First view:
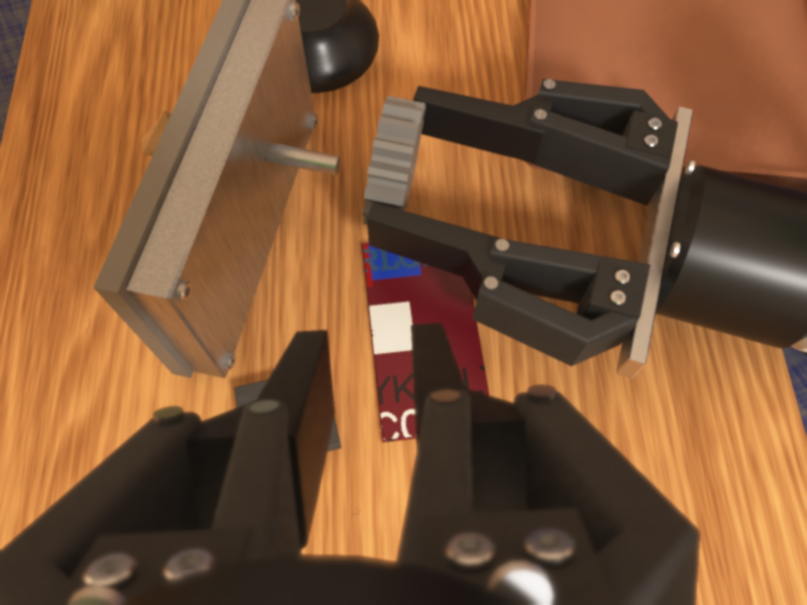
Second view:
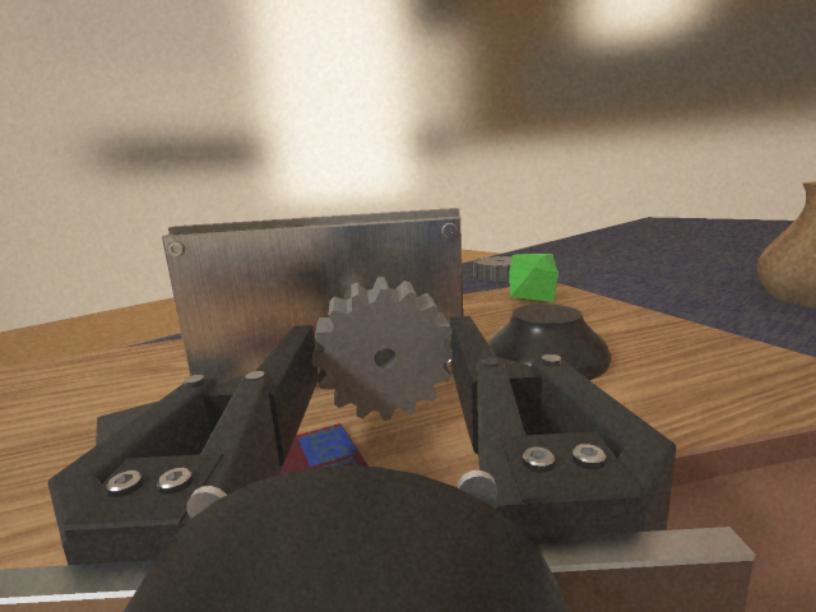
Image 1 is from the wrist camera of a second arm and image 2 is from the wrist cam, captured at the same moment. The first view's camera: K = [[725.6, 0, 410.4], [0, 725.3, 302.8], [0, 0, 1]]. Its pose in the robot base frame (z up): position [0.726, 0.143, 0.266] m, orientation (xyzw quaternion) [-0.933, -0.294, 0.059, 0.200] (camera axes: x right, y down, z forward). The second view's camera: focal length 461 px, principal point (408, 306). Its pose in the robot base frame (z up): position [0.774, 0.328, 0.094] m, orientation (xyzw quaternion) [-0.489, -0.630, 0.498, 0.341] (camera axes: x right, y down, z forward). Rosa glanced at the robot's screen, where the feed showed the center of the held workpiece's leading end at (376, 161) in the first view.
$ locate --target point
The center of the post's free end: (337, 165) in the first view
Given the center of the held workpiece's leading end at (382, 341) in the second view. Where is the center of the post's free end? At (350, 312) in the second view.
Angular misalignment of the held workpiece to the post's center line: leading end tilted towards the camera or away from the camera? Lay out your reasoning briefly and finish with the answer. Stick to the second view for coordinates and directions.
If it were straight, the held workpiece would be seen about 20° from end-on
It's seen about 24° from end-on
Its rear end leans 24 - 20 = 4° away from the camera, so its leading end points towards the camera
Answer: towards

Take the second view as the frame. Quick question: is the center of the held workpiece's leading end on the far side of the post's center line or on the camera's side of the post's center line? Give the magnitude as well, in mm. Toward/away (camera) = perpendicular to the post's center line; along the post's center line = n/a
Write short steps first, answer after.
The second view: leading end at (382, 341), post at (350, 312)
The first view: leading end at (376, 161), post at (337, 165)
Let g be the gap along the axis, d the offset away from the second view's camera, and s the offset to the right in the second view
s ≈ 11.6 mm
In the second view it looks 9.6 mm out along the axis: 0.28 g + 0.95 d - 0.11 s = 9.6
In the first view it looks 14.0 mm out along the axis: 0.98 g + 0.17 d + 0.13 s = 14.0
Solving: g = 11.3 mm, d = 8.1 mm
Answer: far side, 8.1 mm

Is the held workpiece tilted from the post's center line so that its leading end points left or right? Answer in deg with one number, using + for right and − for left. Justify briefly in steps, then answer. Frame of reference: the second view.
Leading end at (382, 341)
10 mm back along its center line: (384, 353)
If it were straight, that would be at (383, 351)
The difference has a component of 1.1 px right
At about 2.88 px/mm, that's 1.1 / 2.88 = 0.4 mm
Its rear end leans asin(0.4 / 10) = 2° that way, so its leading end points left
Answer: -2
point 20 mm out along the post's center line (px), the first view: (391, 176)
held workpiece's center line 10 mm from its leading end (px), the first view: (402, 166)
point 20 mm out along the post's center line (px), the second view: (349, 328)
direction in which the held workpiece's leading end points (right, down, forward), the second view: [-0.13, -0.33, 0.94]
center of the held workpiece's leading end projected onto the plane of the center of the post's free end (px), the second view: (381, 331)
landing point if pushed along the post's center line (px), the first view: (347, 155)

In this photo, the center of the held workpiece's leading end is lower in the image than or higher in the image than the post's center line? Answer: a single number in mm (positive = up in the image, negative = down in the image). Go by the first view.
+4.3

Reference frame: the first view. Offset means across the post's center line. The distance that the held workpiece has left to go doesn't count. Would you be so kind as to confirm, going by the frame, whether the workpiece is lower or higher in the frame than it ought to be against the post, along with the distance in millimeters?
Higher, 4.3 mm
